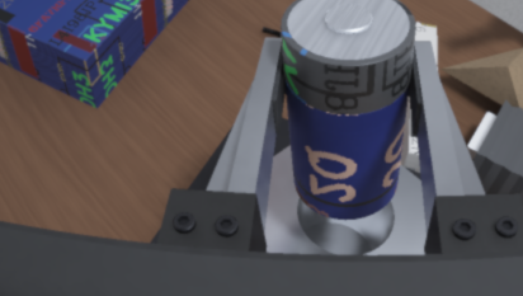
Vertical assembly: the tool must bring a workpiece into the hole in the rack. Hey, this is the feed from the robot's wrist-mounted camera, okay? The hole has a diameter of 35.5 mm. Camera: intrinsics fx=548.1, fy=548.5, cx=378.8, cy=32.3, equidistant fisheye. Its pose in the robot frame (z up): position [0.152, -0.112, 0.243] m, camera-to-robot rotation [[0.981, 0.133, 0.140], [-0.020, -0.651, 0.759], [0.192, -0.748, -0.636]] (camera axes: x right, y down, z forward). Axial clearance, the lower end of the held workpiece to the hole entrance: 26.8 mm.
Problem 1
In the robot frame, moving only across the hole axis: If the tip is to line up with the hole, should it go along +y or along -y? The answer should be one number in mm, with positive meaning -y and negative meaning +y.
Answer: -3.3

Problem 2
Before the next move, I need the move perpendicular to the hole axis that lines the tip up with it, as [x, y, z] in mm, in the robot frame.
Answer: [4.0, 3.3, 0.0]

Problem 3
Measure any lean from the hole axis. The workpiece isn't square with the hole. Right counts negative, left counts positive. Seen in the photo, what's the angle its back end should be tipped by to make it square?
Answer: -9°

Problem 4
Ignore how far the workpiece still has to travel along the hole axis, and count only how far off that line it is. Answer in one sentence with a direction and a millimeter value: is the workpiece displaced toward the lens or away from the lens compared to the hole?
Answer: It is displaced 4.1 mm toward the lens.

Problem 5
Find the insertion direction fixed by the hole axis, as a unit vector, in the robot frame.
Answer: [0.00, 0.00, -1.00]

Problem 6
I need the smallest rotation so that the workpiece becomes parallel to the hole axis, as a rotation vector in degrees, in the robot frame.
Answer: [4, 8, 0]
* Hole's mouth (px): [346, 212]
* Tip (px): [346, 177]
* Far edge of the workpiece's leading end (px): [357, 140]
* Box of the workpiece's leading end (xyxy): [294, 139, 397, 220]
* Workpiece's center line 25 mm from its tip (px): [346, 123]
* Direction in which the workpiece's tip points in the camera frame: [-0.05, 0.80, 0.60]
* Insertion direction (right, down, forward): [-0.19, 0.75, 0.64]
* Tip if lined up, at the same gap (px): [358, 170]
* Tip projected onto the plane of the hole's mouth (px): [335, 218]
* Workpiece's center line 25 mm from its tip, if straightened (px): [359, 129]
